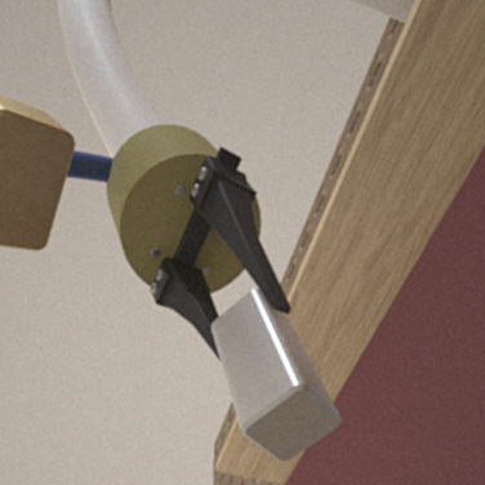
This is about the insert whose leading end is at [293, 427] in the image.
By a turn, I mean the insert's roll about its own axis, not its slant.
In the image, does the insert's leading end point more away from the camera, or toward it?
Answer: Toward
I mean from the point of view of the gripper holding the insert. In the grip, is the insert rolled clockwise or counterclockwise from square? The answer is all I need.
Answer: Counterclockwise
